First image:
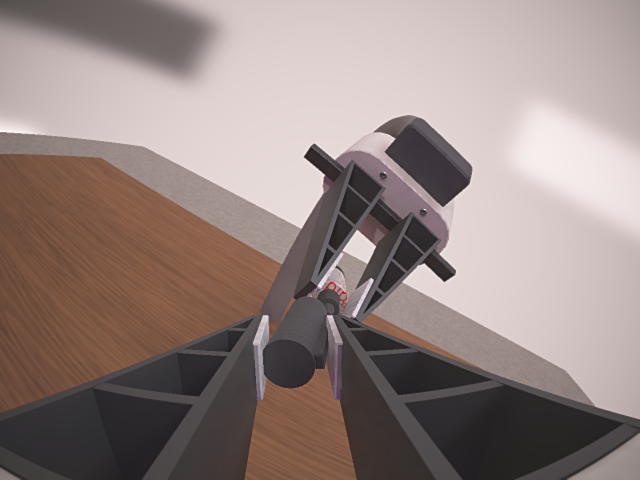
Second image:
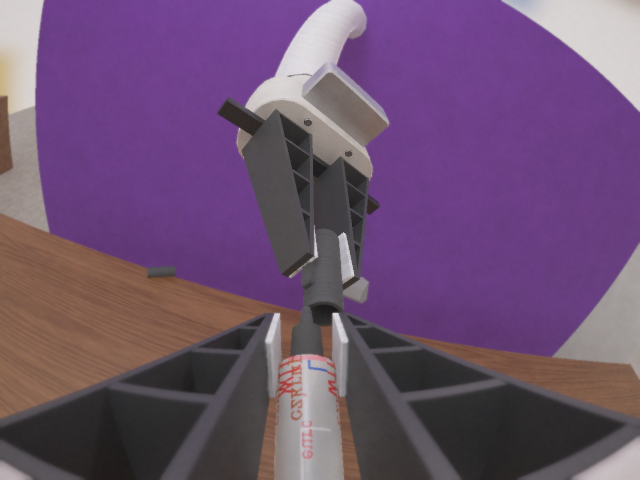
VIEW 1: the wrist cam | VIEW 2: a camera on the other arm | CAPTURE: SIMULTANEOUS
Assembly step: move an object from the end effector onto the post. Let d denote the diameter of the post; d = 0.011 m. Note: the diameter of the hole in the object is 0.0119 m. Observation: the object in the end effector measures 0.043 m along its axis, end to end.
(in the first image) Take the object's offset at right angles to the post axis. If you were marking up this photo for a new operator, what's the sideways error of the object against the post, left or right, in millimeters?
Left, 7.7 mm
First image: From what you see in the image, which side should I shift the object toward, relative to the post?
The right
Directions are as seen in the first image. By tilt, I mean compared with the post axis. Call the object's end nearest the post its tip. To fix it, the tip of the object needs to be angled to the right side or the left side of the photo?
It needs to be angled to the left side.
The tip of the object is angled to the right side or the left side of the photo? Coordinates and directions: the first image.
It is angled to the right side.
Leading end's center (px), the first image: (308, 314)
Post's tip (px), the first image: (327, 316)
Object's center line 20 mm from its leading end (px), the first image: (300, 333)
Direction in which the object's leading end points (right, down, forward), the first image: [0.10, -0.11, 0.99]
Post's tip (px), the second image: (306, 308)
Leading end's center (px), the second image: (323, 314)
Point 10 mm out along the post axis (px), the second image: (306, 287)
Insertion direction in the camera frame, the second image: [0.03, 0.65, -0.76]
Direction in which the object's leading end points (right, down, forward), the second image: [-0.01, 0.63, -0.78]
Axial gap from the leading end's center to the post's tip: 0.5 mm
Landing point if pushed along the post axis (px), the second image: (323, 315)
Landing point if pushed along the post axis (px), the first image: (308, 314)
